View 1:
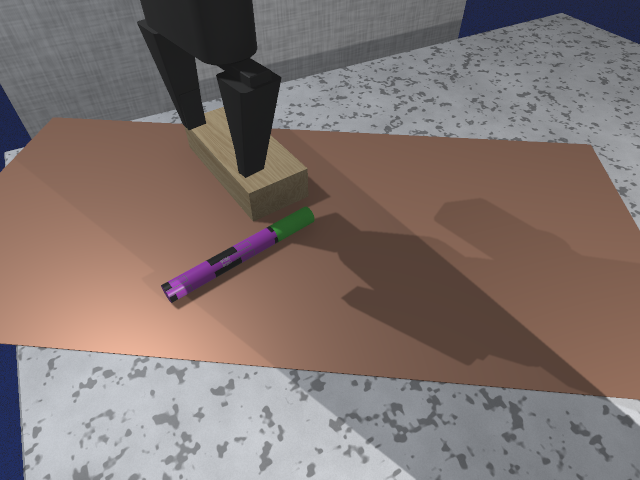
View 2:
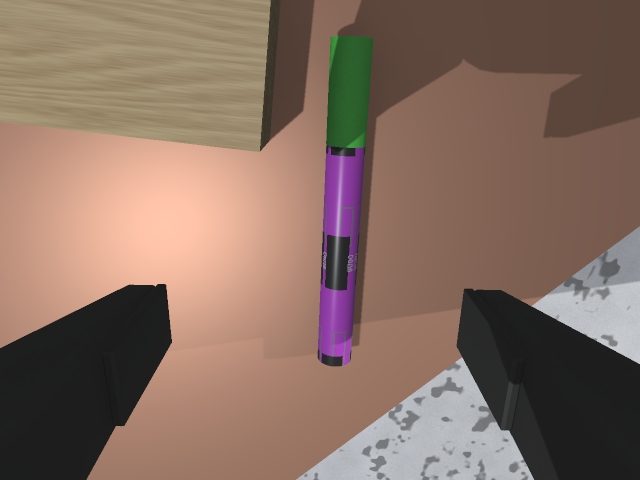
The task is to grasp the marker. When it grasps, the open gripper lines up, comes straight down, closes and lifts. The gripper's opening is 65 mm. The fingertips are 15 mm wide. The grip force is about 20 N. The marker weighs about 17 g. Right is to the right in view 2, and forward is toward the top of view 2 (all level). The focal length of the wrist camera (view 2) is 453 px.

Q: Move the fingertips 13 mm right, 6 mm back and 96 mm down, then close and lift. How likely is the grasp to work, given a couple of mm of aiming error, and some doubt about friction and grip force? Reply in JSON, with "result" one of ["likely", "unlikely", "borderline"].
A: {"result": "borderline"}

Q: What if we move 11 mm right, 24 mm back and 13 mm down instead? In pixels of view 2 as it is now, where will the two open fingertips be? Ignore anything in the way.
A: [234, 368] and [475, 371]

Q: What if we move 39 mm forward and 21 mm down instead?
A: [179, 128] and [449, 133]

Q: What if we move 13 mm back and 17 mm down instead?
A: [195, 324] and [435, 327]

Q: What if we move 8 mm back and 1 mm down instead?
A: [175, 343] and [454, 346]

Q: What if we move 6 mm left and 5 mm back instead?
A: [145, 331] and [431, 335]

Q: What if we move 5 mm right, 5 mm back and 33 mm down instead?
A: [222, 275] and [441, 278]

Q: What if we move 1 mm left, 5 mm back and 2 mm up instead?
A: [165, 337] and [454, 341]
